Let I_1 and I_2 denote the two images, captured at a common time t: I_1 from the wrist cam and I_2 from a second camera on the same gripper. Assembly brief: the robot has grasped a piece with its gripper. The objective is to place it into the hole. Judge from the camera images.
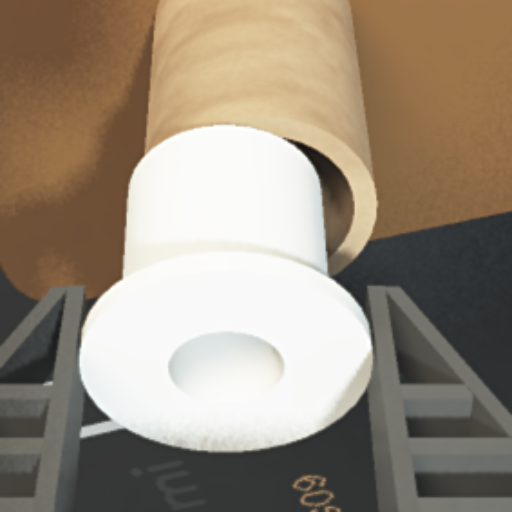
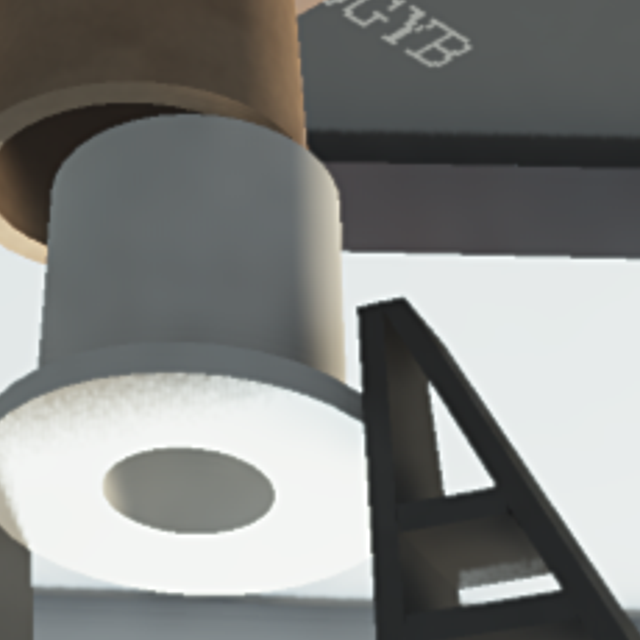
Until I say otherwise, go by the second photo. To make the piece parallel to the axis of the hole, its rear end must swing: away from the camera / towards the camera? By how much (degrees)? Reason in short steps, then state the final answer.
If it were straight, the piece would be seen about 57° from end-on
It's seen about 53° from end-on
Its rear end leans 57 - 53 = 4° towards the camera, so its leading end points away from the camera
Final answer: away, 4°
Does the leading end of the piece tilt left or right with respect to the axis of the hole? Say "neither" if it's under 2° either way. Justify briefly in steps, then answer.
Leading end at x=194, y=205
20 mm back along its center line: x=188, y=475
If it were straight, that would be at x=203, y=488
The difference has a component of 15.6 px left
At about 16.91 px/mm, that's 15.6 / 16.91 = 0.9 mm
Its rear end leans asin(0.9 / 20) = 3° that way, so its leading end points right
Final answer: right
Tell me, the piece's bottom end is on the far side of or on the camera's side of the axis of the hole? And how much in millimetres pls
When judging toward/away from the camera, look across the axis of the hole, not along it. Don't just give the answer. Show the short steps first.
The second photo: leading end at x=194, y=205, hole at x=129, y=186
The first photo: leading end at x=224, y=198, hole at x=258, y=212
Let g be the gap along the axis, d the offset away from the second photo's camera, and s the offset to the right in the second photo
s ≈ 4.2 mm
In the second photo it looks 1.3 mm out along the axis: 0.84 g + 0.55 d - 0.01 s = 1.3
In the first photo it looks -1.5 mm out along the axis: 0.64 g - 0.67 d - 0.37 s = -1.5
Solving: g = 1.0 mm, d = 0.9 mm
Final answer: far side, 0.9 mm
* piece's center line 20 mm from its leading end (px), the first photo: x=226, y=358
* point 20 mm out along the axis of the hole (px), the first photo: x=263, y=357
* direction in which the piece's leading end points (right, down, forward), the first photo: [-0.01, -0.74, 0.67]
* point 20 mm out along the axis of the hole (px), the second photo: x=132, y=466
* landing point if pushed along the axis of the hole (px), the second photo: x=193, y=192
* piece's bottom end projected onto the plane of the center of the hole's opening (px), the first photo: x=224, y=191
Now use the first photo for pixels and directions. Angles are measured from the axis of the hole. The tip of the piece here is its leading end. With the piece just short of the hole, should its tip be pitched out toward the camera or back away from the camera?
Back away from the camera
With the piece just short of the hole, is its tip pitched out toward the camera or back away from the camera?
Out toward the camera
